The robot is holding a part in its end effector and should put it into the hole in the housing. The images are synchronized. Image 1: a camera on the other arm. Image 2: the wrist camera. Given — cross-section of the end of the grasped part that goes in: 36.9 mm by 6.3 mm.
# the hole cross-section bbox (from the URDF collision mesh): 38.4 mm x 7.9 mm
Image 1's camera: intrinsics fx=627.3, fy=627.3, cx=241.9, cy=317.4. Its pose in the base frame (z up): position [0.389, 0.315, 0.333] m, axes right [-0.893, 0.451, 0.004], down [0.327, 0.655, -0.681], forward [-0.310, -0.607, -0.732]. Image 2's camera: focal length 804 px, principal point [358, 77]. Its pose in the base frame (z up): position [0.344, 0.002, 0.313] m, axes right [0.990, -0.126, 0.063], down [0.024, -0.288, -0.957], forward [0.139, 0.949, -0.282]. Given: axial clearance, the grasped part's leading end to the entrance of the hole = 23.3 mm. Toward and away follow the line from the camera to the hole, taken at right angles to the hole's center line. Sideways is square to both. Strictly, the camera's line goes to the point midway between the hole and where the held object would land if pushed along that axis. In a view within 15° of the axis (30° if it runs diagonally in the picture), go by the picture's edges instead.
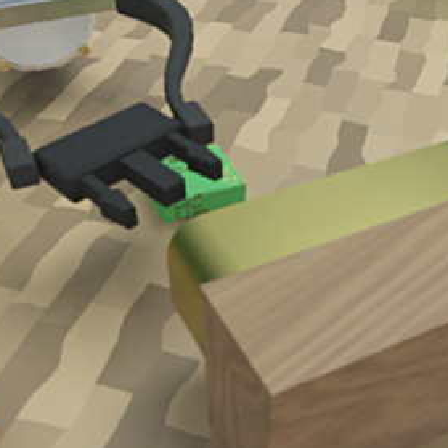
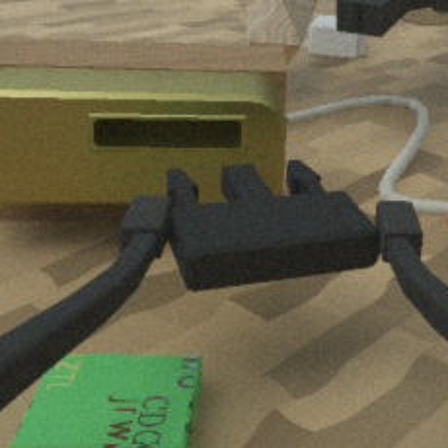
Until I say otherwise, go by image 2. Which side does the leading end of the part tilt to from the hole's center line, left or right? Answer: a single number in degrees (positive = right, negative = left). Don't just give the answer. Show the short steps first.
Leading end at [235, 175]
30 mm back along its center line: [273, 235]
If it were straight, that would be at [233, 234]
The difference has a component of 40.2 px right
At about 4.81 px/mm, that's 40.2 / 4.81 = 8.4 mm
Its rear end leans asin(8.4 / 30) = 16° that way, so its leading end points left
Final answer: -16
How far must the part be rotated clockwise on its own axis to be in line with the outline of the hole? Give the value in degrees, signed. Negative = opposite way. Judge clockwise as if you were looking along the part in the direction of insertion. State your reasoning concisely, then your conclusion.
Across its leading end, its midline runs from [166, 181] to [300, 170]
Matched to the hole, that would run from [166, 183] to [300, 168]
So it's rolled about 2° clockwise
Final answer: -2
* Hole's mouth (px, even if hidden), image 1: [279, 217]
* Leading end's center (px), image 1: [176, 193]
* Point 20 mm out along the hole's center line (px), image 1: [243, 176]
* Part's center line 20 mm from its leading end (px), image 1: [132, 164]
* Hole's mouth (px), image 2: [168, 133]
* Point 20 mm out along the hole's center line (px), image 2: [160, 163]
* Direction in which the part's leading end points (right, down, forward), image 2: [-0.39, -0.31, 0.86]
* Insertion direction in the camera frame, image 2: [-0.13, -0.29, 0.95]
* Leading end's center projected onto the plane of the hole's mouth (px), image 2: [237, 141]
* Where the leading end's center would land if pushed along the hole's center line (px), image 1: [213, 244]
